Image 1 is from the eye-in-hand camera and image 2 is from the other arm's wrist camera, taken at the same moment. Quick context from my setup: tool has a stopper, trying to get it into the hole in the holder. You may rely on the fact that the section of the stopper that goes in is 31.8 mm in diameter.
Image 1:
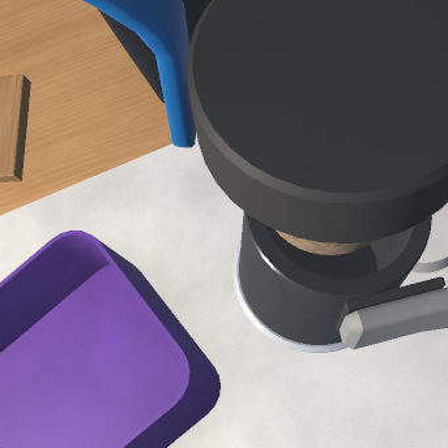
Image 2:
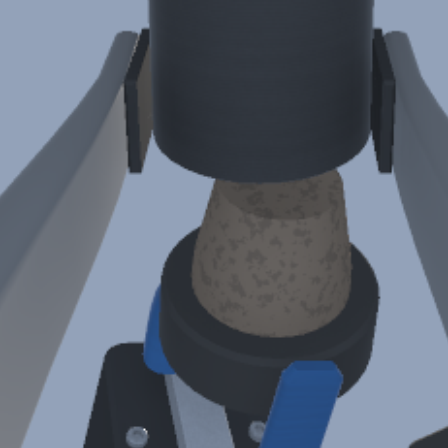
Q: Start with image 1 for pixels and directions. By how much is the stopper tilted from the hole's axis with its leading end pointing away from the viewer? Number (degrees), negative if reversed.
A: -1
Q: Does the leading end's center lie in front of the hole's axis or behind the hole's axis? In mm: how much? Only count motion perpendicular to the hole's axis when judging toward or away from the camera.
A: 6 mm in front
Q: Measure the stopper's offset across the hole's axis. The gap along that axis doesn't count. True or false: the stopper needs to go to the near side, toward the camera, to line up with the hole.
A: False
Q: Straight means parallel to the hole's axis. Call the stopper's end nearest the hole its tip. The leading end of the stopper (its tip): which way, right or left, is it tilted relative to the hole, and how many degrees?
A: Right, 6°
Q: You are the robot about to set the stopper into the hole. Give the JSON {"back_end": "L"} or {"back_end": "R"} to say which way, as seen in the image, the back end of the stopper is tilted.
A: {"back_end": "L"}
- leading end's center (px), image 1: [328, 195]
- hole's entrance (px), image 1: [339, 207]
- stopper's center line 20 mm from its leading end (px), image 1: [336, 131]
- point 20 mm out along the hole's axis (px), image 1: [357, 158]
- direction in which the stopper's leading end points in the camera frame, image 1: [0.00, 0.31, 0.95]
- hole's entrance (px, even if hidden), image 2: [261, 127]
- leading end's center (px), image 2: [280, 179]
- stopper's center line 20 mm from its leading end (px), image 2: [272, 263]
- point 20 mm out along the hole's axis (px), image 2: [262, 222]
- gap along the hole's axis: 14 mm
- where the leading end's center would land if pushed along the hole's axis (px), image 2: [280, 113]
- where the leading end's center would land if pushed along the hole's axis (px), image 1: [318, 227]
